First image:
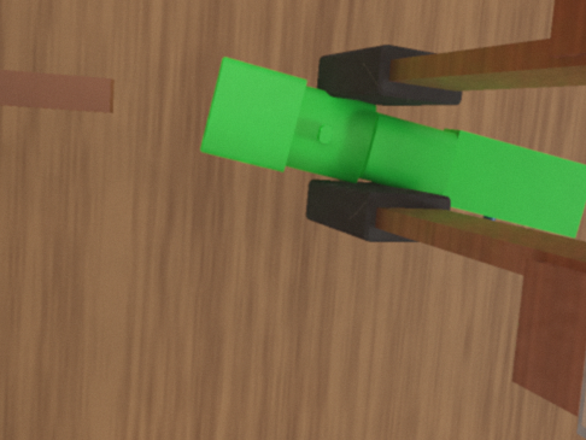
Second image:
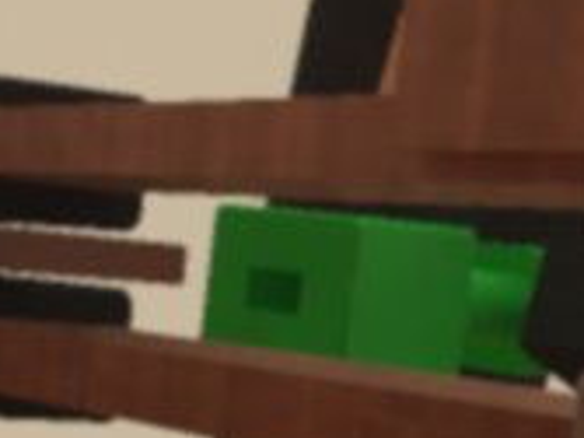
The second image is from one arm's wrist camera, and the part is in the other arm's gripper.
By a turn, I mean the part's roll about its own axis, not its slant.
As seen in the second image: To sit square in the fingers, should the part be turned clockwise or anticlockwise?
Anticlockwise
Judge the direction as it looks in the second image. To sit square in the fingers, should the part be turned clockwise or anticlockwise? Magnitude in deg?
2° anticlockwise
